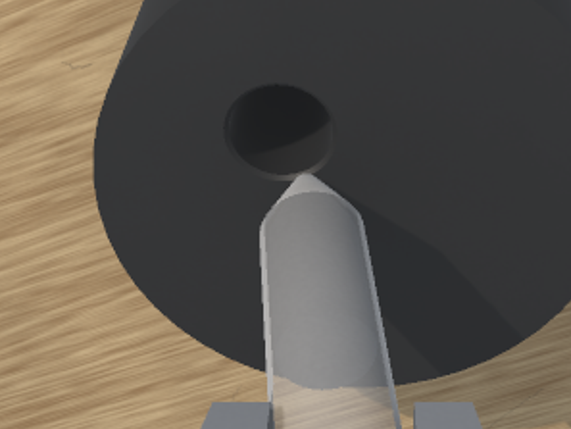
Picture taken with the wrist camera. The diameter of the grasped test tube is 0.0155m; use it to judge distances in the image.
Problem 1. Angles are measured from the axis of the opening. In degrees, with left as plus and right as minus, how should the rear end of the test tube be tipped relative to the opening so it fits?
+6.5°
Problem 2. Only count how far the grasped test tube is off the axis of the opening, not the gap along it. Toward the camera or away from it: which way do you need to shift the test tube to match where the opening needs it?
Toward
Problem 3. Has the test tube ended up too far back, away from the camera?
Yes
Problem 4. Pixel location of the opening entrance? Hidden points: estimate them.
(280, 133)
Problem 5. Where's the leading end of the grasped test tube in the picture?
(306, 184)
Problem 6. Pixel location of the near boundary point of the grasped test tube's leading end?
(307, 173)
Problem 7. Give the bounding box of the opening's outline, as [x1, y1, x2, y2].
[228, 87, 332, 177]
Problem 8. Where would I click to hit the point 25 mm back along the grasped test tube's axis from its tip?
(317, 281)
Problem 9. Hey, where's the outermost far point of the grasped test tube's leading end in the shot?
(305, 194)
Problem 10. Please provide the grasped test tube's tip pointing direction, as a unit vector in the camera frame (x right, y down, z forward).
[-0.12, -0.59, 0.80]
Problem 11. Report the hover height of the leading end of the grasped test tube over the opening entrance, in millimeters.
2.7
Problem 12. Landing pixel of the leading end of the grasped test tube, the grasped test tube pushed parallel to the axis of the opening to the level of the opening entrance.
(307, 174)
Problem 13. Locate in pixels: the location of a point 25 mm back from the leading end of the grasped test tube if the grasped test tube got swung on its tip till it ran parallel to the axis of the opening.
(297, 284)
